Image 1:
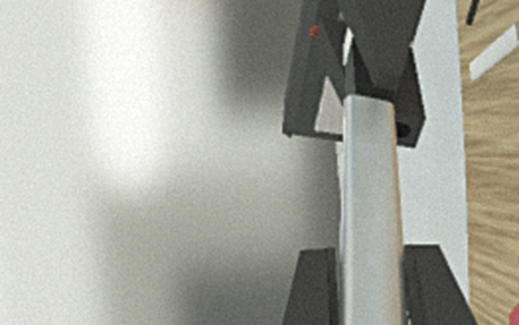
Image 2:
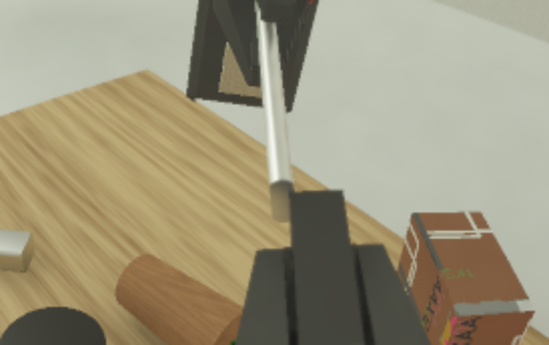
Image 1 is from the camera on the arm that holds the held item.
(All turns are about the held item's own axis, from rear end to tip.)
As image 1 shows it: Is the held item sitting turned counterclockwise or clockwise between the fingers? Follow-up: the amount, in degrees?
clockwise, 14°
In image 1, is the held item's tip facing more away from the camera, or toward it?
away
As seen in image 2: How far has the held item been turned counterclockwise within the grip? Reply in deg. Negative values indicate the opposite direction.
14
